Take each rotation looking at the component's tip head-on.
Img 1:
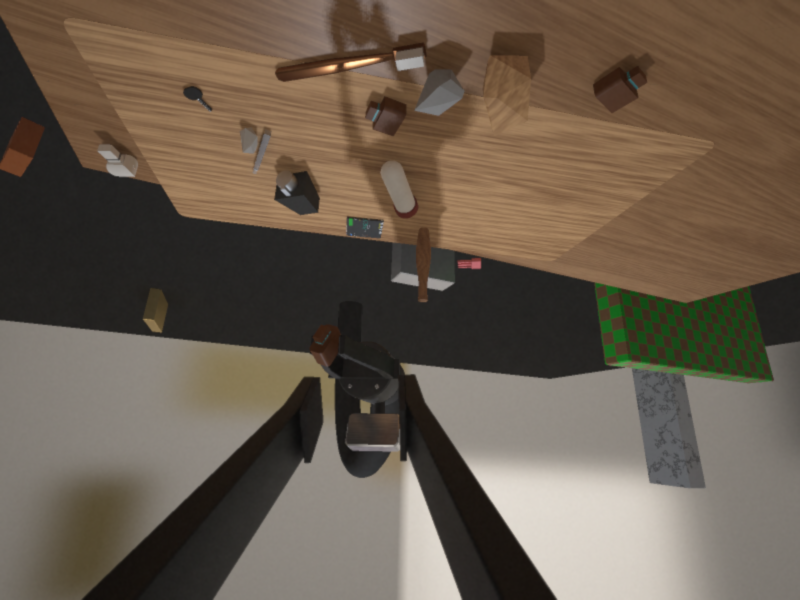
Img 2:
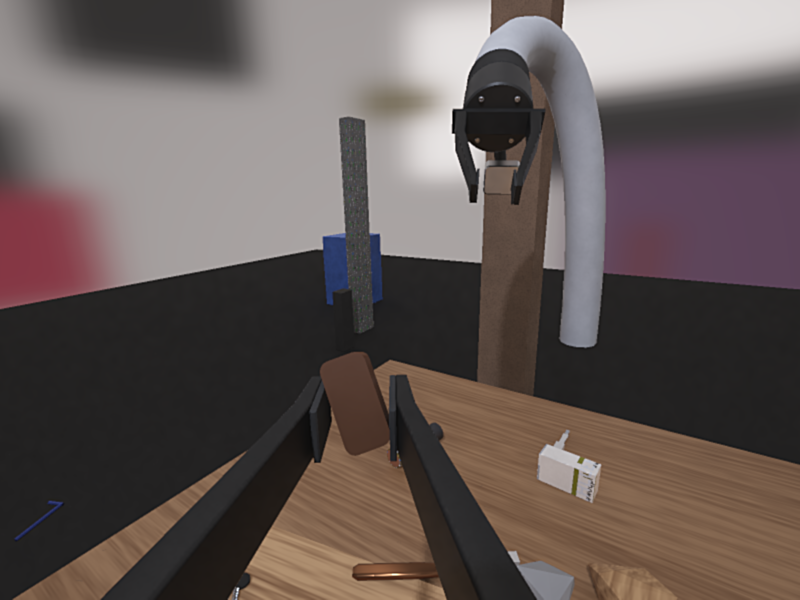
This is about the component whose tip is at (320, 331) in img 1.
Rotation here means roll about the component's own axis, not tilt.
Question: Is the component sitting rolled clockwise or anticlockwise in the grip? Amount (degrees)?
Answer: Clockwise, 19°

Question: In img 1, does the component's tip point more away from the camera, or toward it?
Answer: Toward
